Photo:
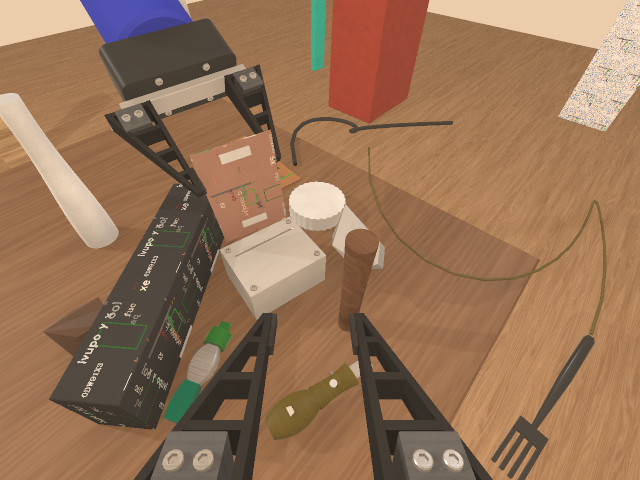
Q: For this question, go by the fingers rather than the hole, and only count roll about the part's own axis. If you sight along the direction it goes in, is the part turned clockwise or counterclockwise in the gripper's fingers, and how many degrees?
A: Clockwise, 9 degrees

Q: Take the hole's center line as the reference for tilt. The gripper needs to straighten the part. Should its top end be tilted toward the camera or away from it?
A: away

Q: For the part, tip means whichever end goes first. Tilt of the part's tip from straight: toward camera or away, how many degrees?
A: Away, 2°

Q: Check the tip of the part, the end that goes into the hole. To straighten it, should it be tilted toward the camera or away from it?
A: Toward the camera

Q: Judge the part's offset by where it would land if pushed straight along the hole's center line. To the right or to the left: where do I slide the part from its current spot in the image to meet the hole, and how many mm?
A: To the right, 4 mm

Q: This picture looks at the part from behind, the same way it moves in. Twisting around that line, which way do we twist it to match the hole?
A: Counterclockwise.

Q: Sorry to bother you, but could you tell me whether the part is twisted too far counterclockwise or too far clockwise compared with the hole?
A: Clockwise

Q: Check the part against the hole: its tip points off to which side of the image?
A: Right

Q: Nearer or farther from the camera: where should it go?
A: nearer
